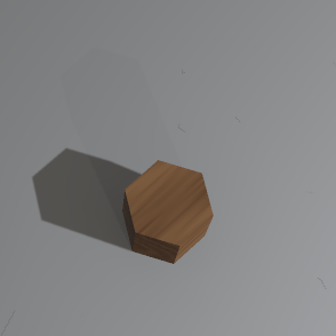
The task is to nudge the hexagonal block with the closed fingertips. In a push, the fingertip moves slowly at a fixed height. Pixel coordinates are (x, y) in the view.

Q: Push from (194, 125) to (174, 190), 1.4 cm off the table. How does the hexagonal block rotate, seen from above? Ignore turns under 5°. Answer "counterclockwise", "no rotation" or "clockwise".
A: no rotation
